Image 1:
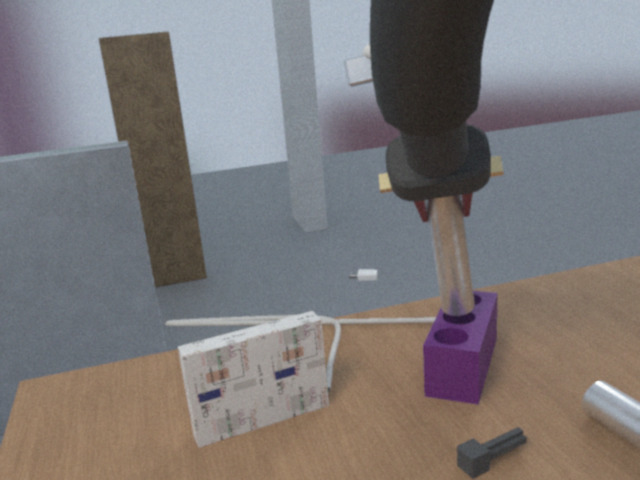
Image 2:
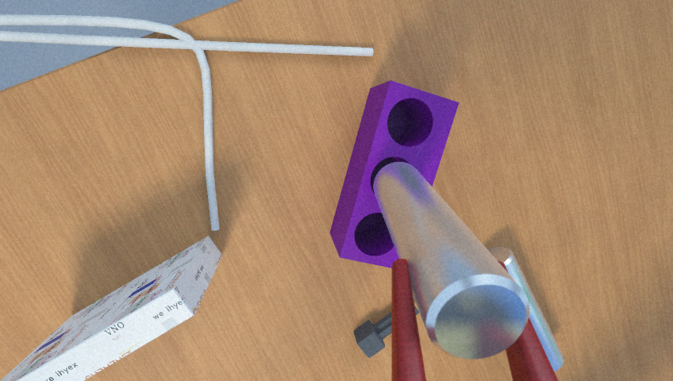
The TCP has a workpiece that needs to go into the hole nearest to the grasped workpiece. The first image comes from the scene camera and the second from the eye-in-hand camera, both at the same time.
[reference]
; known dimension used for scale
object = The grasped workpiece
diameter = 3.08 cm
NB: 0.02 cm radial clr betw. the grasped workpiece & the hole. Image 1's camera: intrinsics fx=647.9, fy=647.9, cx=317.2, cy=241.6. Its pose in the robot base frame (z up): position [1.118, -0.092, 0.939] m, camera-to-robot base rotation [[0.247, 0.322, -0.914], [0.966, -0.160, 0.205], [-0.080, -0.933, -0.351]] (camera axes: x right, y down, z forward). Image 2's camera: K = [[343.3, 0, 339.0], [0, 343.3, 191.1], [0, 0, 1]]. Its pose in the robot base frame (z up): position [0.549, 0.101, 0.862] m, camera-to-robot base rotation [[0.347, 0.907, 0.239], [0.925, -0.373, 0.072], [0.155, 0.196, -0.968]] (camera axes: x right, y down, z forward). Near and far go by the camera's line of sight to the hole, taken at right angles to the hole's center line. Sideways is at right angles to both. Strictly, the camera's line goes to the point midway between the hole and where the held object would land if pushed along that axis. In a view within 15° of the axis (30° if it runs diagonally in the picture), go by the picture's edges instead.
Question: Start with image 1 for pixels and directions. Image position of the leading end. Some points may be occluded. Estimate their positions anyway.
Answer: [458, 307]

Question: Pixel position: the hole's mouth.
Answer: [458, 316]

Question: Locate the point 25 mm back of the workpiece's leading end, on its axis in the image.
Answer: [455, 285]

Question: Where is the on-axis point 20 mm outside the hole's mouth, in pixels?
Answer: [458, 297]

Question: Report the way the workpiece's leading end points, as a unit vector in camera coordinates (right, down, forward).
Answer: [0.21, 0.86, 0.46]

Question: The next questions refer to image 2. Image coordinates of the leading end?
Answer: [396, 184]

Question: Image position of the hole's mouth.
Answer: [393, 180]

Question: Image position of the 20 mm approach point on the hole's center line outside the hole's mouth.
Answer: [403, 185]

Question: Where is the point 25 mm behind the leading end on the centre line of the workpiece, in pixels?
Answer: [405, 198]

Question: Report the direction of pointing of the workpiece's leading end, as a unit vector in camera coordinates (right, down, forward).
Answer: [-0.03, -0.34, 0.94]

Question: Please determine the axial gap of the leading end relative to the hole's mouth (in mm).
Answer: 10.2 mm

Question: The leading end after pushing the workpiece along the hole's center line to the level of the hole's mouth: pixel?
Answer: [392, 181]

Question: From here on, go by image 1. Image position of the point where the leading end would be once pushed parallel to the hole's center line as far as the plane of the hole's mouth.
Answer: [458, 317]

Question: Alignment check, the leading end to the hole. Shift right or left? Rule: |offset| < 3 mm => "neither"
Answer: neither

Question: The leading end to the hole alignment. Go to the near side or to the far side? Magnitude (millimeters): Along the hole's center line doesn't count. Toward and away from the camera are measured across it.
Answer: far side, 1.0 mm

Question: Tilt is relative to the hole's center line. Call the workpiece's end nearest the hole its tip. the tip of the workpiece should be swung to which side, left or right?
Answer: left

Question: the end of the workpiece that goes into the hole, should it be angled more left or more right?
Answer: left

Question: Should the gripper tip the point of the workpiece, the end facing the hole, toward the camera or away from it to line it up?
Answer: Toward the camera

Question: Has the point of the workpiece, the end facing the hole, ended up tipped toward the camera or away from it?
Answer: Away from it
